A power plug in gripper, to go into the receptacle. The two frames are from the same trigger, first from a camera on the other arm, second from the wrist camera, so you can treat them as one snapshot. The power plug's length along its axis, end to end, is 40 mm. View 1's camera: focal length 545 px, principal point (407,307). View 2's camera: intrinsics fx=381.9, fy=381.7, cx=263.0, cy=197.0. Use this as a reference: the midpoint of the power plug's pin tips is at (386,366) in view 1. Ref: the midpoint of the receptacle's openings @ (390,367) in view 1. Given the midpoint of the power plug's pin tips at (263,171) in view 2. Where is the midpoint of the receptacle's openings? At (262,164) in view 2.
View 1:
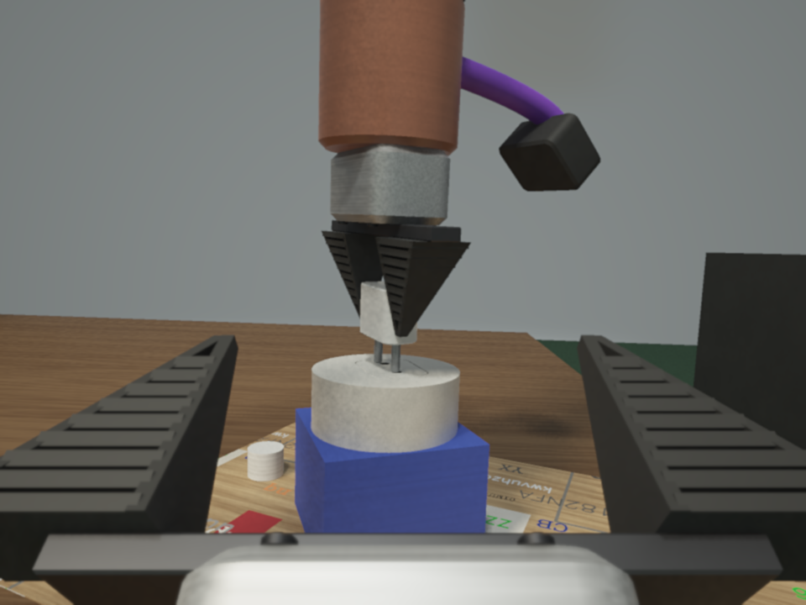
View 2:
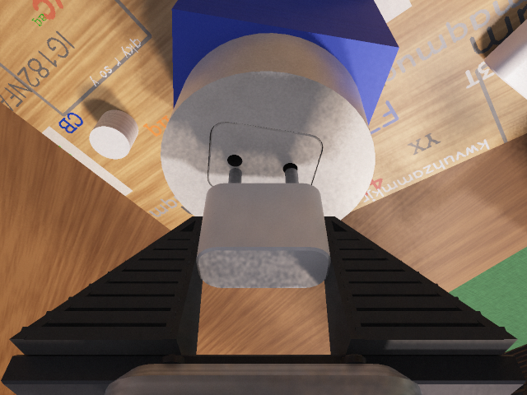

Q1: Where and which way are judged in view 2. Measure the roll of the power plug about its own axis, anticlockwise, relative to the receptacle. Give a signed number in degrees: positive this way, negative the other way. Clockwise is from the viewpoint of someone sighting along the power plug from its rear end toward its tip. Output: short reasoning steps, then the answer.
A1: Across its tip, its midline runs from (229,171) to (297,171)
Matched to the receptacle, that would run from (229,168) to (296,175)
So it's rolled about 8° anticlockwise
=> 8
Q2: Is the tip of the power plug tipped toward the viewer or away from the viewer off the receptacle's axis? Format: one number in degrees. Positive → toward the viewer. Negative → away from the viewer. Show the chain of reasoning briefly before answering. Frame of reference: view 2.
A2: Tip at (263,171)
30 mm back along its center line: (263,240)
If it were straight, that would be at (258,238)
The difference has a component of 1.0 px away from the viewer
At about 2.29 px/mm, that's 1.0 / 2.29 = 0.4 mm
Its rear end leans asin(0.4 / 30) = 1° that way, so its tip points toward the viewer
=> 1
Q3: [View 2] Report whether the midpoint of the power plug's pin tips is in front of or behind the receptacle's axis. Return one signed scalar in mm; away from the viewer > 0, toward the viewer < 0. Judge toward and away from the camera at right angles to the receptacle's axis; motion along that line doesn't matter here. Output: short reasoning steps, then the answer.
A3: View 2: tip at (263,171), receptacle at (262,164)
View 1: tip at (386,366), receptacle at (390,367)
Let g be the gap along the axis, d the offset away from view 2's camera, and s the offset to the right in view 2
s ≈ 0.4 mm
In view 2 it looks 2.4 mm out along the axis: 0.62 g + 0.78 d = 2.4
In view 1 it looks 0.3 mm out along the axis: 0.98 g - 0.09 d - 0.2 s = 0.3
Solving: g = 0.6 mm, d = 2.6 mm
=> 2.6
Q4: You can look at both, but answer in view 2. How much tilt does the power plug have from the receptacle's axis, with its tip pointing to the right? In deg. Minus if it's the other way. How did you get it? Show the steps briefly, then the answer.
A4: Tip at (263,171)
30 mm back along its center line: (263,240)
If it were straight, that would be at (258,238)
The difference has a component of 5.0 px to the right
At about 3.51 px/mm, that's 5.0 / 3.51 = 1.4 mm
Its rear end leans asin(1.4 / 30) = 3° that way, so its tip points to the left
=> -3
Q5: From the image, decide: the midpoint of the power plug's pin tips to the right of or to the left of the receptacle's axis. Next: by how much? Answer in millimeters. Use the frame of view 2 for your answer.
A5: Right, 0.4 mm
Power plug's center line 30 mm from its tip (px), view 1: (388,307)
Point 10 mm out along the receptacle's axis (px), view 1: (391,347)
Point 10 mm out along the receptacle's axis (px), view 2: (261,184)
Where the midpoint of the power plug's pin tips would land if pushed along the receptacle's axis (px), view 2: (263,170)
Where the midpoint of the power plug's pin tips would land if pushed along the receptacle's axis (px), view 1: (386,368)
